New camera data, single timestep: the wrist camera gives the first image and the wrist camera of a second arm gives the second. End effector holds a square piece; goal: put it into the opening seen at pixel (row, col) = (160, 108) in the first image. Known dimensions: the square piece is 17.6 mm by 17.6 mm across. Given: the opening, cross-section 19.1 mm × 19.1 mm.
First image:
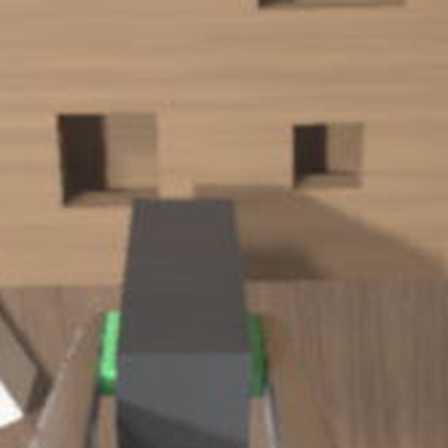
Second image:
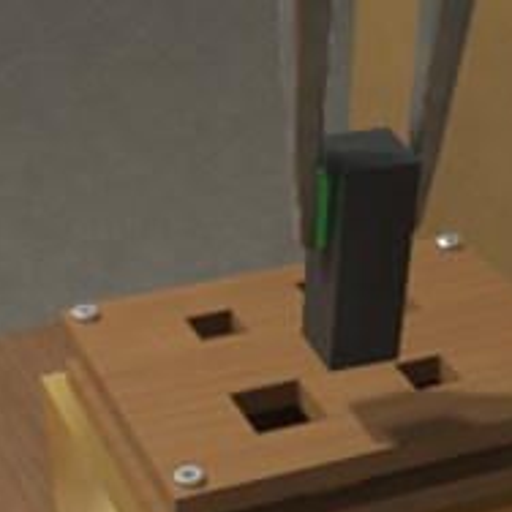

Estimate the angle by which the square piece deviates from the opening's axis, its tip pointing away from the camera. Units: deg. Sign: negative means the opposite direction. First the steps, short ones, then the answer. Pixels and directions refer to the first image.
Tip at (183, 243)
30 mm back along its center line: (183, 335)
If it were straight, that would be at (179, 331)
The difference has a component of 4.3 px away from the camera
At about 5.99 px/mm, that's 4.3 / 5.99 = 0.7 mm
Its tail end leans asin(0.7 / 30) = 1° that way, so its tip points toward the camera
Answer: -1
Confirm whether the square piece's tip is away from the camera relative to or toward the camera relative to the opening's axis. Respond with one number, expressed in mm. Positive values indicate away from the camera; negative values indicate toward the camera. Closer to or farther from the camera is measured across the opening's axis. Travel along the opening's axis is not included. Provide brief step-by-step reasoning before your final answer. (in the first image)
The first image: tip at (183, 243), opening at (108, 160)
The second image: tip at (349, 346), opening at (278, 406)
Let g be the gap along the axis, d the offset away from the first image's camera, and s the offset to the right in the first image
s ≈ 15.6 mm
In the first image it looks 10.9 mm out along the axis: 0.36 g + 0.93 d - 0.11 s = 10.9
In the second image it looks 14.0 mm out along the axis: 0.84 g - 0.53 d + 0.13 s = 14.0
Solving: g = 18.3 mm, d = 6.5 mm
Answer: 6.5
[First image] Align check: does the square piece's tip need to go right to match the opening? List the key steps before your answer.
Tip at (183, 243), opening at (108, 160)
Gap along the axis ≈ 18.4 mm
Pushed straight in, it lands at (184, 202)
Its miss has a component of 81.0 px right
Scale that way ≈ 5.19 px/mm
Offset = 81.0 / 5.19 = 15.6 mm
Answer: No
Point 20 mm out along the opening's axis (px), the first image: (98, 201)
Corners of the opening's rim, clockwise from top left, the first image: (55, 113), (157, 111), (160, 206), (62, 207)
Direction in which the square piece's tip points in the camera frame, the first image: [0.00, -0.36, 0.93]
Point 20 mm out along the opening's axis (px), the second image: (279, 334)
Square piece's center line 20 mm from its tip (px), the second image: (356, 269)
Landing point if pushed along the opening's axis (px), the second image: (346, 412)
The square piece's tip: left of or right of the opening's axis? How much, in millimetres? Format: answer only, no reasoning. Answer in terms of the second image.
16.7 mm right
